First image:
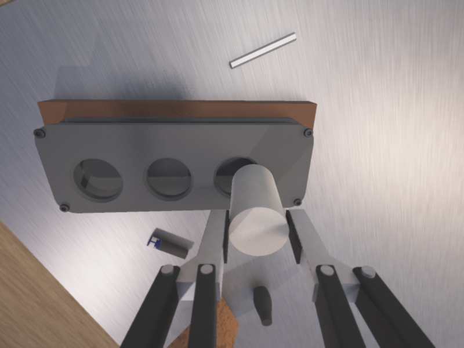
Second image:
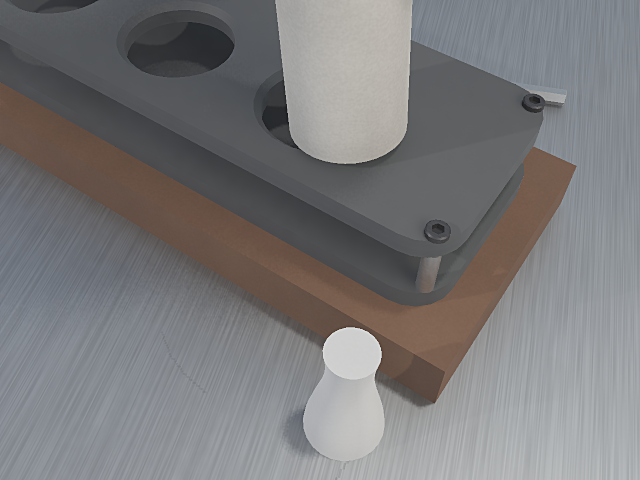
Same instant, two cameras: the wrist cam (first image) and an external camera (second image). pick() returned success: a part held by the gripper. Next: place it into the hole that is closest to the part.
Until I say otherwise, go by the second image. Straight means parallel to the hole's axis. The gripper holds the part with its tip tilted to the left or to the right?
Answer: The tip is tilted to the right.
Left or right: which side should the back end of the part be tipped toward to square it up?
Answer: Right
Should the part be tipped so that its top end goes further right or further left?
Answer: right
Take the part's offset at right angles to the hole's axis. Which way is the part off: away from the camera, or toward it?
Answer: toward
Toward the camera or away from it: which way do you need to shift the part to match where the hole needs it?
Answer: Away
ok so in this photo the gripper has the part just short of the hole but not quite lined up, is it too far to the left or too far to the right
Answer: too far to the right
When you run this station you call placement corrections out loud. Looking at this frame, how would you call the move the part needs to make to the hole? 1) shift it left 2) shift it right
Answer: 1
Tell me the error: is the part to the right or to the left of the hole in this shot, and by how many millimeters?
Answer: To the right, 8.0 millimeters
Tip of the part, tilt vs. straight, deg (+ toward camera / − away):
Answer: 3.3°
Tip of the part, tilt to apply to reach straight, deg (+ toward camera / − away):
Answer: -3.3°
